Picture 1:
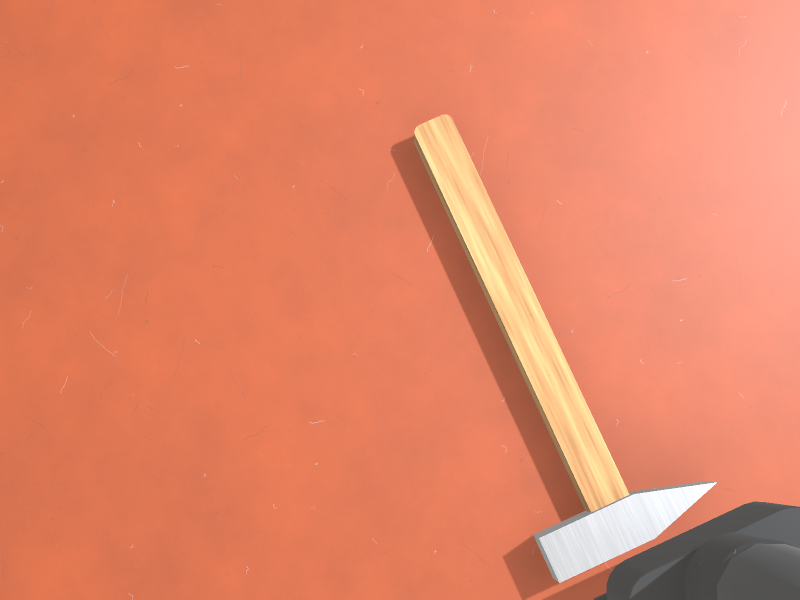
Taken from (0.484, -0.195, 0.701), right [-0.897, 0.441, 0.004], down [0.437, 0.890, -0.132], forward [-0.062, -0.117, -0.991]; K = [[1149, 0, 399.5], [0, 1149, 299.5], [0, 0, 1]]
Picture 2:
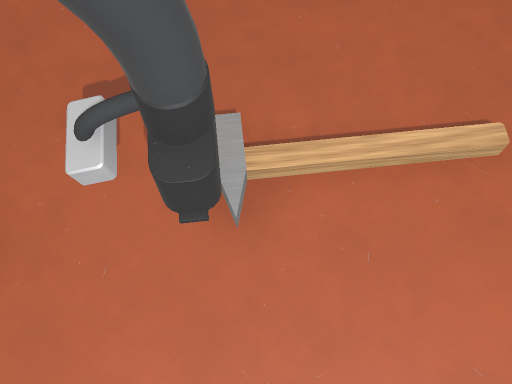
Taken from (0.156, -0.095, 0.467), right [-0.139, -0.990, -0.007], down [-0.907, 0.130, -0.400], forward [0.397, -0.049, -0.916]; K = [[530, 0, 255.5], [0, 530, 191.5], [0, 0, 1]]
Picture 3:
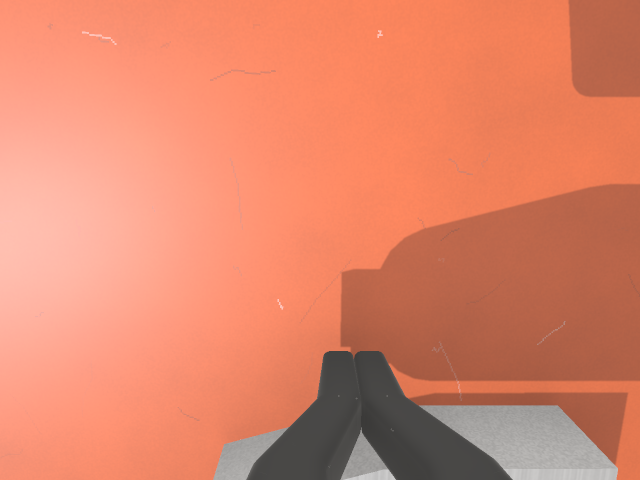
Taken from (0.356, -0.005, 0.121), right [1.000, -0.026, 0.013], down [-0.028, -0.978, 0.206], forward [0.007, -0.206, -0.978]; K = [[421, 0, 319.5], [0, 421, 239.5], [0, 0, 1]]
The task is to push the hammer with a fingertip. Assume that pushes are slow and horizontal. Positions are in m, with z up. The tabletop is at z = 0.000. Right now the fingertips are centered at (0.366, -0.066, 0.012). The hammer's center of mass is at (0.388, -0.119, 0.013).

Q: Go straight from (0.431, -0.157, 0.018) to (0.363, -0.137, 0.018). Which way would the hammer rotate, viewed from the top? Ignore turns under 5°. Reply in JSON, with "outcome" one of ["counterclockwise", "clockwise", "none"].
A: {"outcome": "clockwise"}
